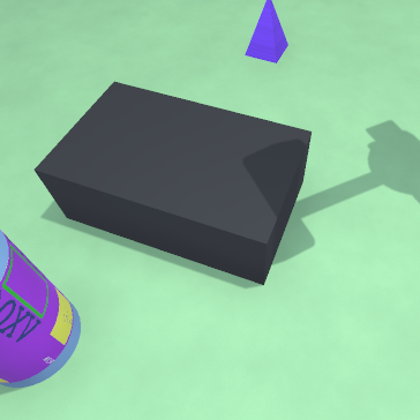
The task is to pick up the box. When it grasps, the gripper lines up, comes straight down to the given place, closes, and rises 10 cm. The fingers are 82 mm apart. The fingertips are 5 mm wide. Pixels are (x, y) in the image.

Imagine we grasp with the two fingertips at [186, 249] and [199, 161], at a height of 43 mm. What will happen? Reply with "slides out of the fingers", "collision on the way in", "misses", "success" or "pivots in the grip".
collision on the way in
